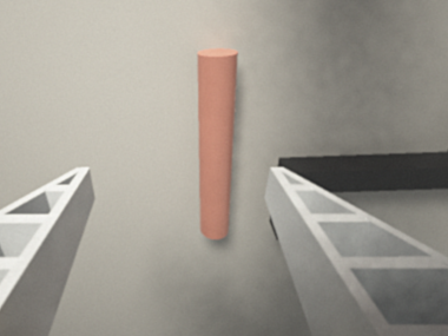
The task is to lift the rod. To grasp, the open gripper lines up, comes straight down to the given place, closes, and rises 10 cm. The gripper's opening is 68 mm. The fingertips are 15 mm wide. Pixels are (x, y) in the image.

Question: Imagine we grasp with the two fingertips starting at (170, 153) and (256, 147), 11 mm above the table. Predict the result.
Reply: It's held firmly, and lifts cleanly.
